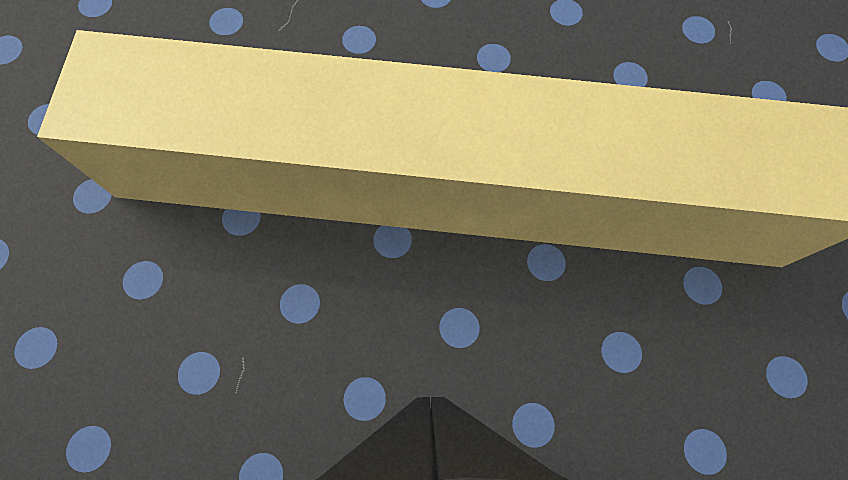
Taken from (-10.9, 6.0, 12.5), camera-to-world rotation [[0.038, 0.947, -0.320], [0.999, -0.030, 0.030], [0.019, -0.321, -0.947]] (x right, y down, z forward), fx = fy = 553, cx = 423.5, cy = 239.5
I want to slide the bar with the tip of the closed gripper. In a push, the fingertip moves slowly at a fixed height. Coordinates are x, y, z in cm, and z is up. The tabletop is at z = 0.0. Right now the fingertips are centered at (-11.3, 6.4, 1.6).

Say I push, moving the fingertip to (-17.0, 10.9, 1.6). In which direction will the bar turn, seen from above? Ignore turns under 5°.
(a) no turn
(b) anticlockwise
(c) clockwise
b

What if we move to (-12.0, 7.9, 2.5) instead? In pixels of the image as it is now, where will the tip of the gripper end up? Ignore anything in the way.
(516, 357)

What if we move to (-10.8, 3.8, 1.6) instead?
(290, 440)
